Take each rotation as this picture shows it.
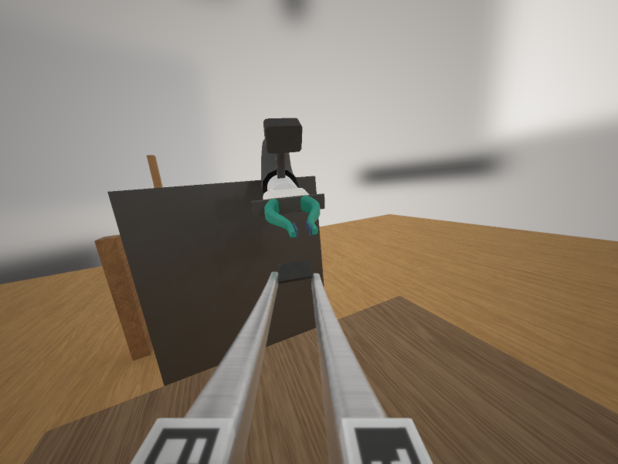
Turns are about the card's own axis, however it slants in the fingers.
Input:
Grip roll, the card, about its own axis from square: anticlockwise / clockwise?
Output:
anticlockwise
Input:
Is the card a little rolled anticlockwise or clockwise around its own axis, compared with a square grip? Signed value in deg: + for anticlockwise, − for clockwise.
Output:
+12
